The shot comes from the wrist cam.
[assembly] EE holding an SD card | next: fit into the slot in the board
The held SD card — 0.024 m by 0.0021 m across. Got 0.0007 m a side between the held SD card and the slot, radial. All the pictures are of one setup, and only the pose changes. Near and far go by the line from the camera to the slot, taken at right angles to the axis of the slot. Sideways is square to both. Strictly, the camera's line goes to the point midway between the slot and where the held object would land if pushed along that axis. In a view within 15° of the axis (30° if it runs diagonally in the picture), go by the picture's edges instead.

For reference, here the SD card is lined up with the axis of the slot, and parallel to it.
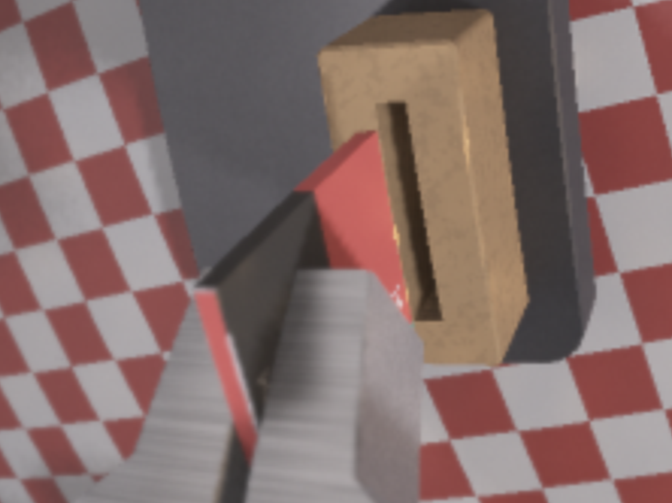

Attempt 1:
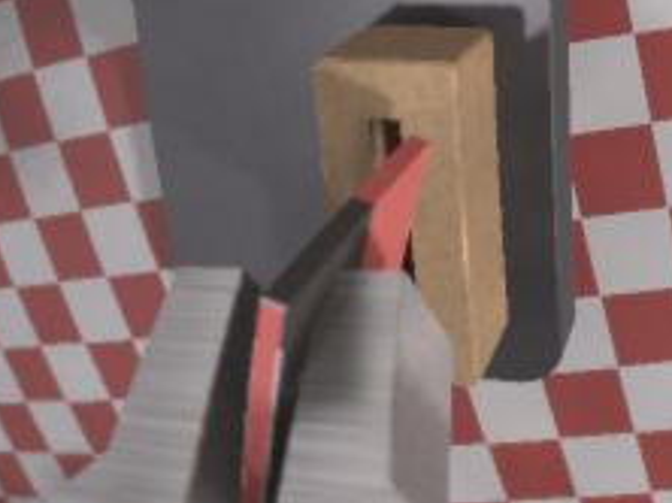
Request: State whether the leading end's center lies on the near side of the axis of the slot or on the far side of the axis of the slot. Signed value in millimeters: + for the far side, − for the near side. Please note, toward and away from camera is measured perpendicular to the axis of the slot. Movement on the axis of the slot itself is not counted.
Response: -2.0

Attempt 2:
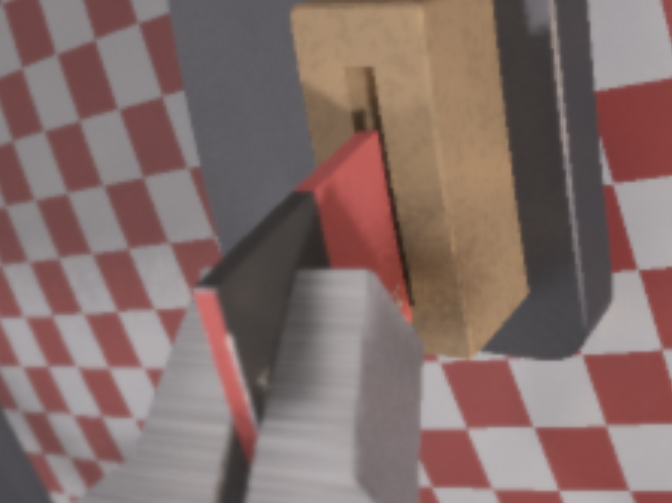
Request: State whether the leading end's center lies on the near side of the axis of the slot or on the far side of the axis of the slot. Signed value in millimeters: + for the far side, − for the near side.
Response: 3.0

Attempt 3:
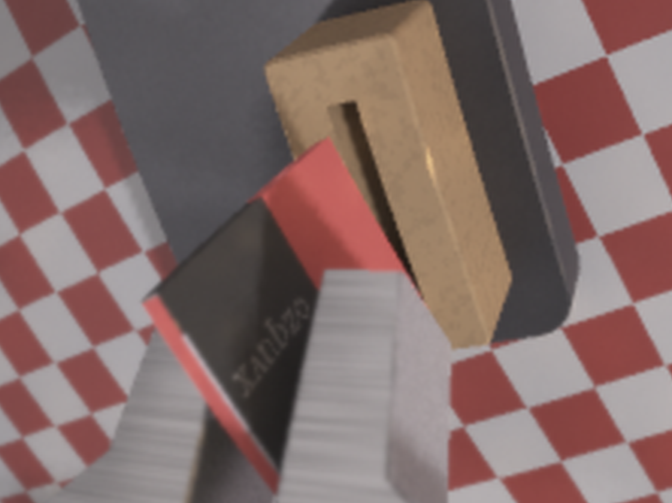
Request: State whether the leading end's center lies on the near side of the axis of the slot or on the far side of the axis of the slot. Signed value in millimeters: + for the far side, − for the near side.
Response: -1.9

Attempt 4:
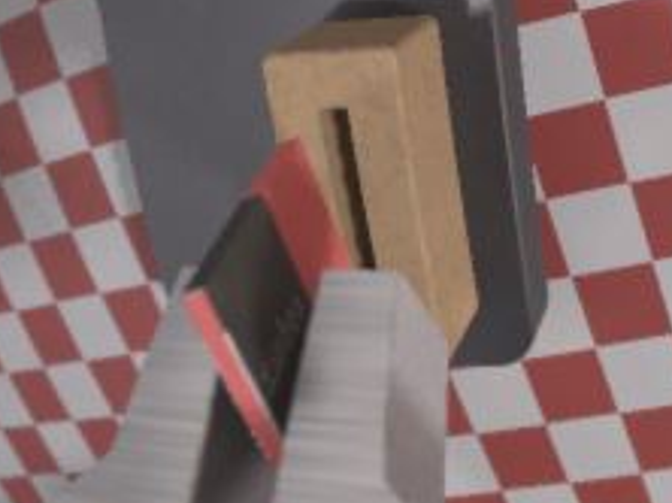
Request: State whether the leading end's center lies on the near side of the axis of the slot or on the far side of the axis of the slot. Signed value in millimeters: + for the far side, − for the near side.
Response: -0.4

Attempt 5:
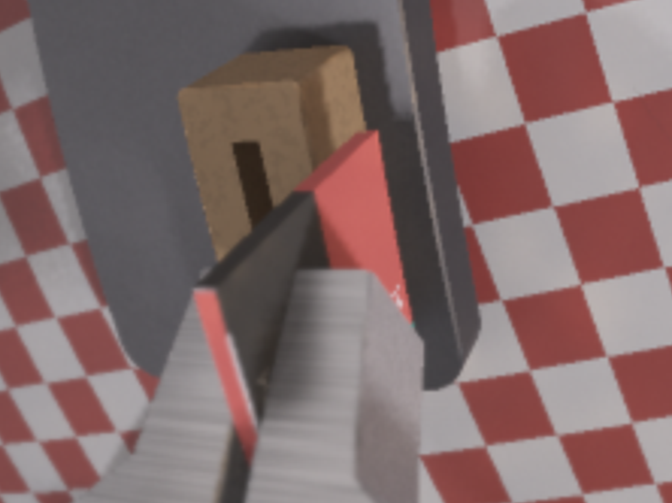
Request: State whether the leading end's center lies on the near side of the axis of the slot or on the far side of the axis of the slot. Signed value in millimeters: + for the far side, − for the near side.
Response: -13.2

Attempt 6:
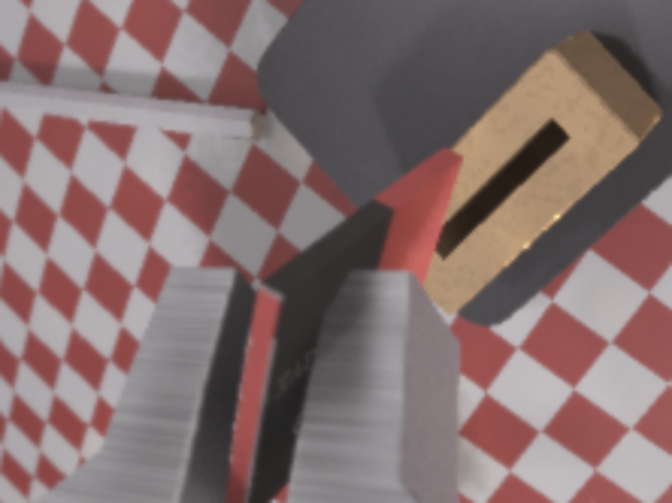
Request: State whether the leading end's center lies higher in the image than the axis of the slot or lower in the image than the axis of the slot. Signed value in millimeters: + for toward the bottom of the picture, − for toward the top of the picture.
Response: -2.4

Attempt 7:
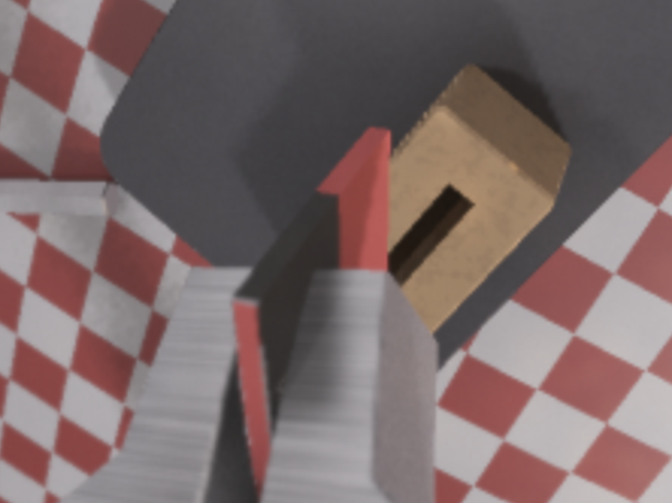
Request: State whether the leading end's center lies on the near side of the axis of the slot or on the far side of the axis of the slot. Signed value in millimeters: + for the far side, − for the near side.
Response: -5.3
